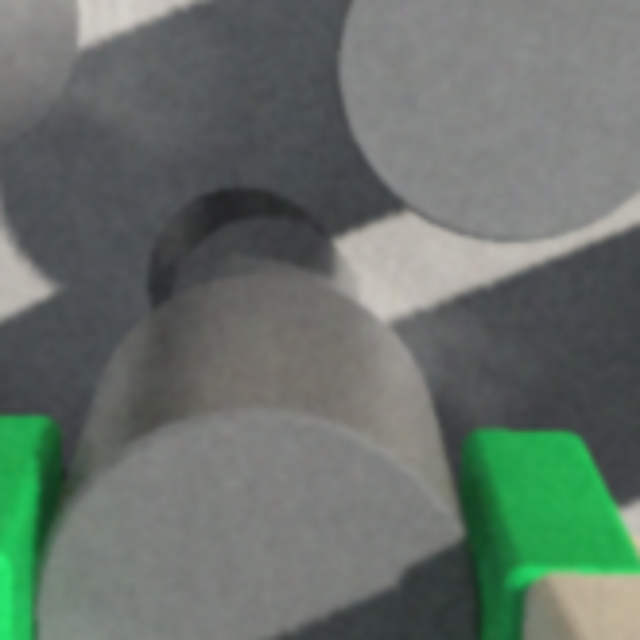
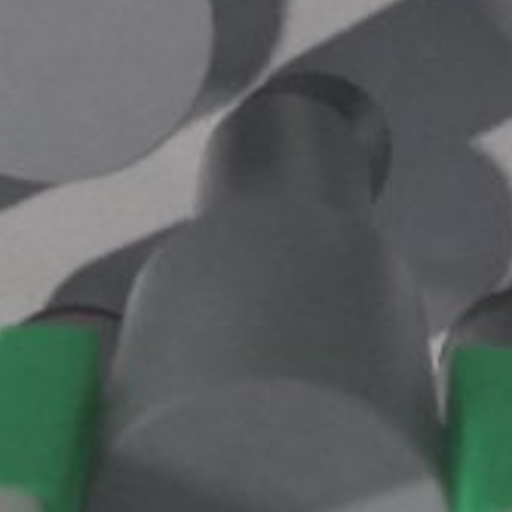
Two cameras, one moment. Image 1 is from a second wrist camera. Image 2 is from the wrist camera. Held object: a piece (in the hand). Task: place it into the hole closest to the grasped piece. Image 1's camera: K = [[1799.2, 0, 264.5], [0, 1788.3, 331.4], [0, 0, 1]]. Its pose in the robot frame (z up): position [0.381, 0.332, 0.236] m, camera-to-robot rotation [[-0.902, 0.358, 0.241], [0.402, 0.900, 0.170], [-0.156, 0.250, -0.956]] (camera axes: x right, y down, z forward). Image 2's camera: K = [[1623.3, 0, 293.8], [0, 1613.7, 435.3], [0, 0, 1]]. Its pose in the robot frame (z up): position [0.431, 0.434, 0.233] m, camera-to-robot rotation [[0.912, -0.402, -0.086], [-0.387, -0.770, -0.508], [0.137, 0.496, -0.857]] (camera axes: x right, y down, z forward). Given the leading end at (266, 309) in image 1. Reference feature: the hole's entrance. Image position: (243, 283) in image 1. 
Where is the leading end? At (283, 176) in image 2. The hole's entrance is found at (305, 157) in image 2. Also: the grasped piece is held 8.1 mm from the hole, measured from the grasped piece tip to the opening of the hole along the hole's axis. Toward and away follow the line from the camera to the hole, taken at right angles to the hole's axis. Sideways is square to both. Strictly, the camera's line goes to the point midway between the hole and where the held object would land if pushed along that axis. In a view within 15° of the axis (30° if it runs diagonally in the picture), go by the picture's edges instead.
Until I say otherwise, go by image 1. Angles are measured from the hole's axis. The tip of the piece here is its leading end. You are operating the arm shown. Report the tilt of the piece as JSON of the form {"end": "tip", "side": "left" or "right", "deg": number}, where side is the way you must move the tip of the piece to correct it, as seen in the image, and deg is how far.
{"end": "tip", "side": "right", "deg": 8}

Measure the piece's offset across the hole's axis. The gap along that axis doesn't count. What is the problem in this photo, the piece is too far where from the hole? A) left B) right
B
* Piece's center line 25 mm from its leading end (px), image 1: (264, 377)
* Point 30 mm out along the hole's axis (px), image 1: (189, 356)
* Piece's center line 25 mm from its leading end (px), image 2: (279, 261)
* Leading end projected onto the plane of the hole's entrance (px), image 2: (274, 152)
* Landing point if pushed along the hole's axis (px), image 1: (277, 291)

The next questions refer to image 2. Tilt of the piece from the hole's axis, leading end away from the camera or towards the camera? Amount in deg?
4° away

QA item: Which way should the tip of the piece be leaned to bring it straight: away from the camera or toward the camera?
The tip should be leaned 4° toward the camera.
